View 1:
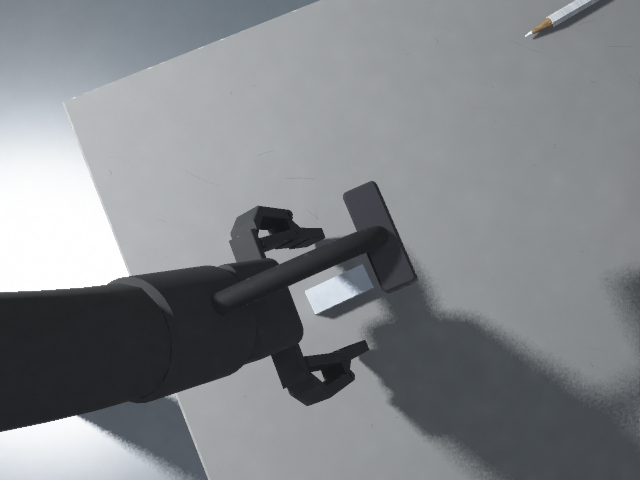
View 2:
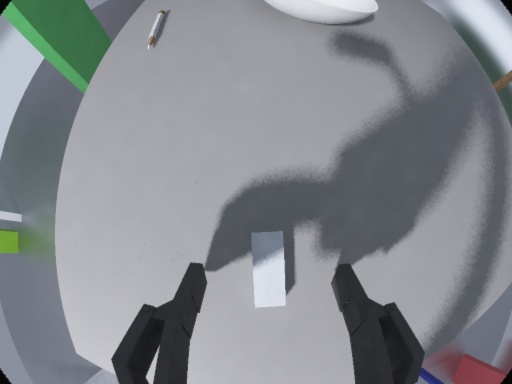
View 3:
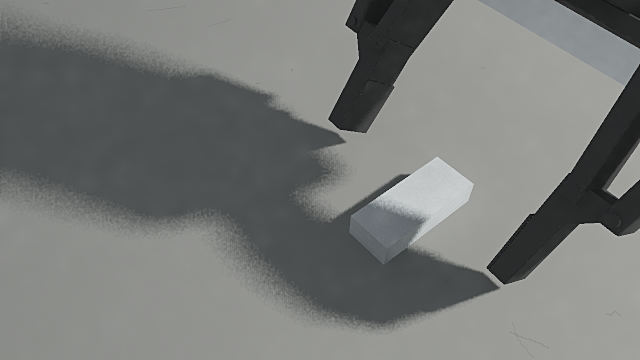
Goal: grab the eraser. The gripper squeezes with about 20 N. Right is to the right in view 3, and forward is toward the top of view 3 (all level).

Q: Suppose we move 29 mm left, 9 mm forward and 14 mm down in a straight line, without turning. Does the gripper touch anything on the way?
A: Yes
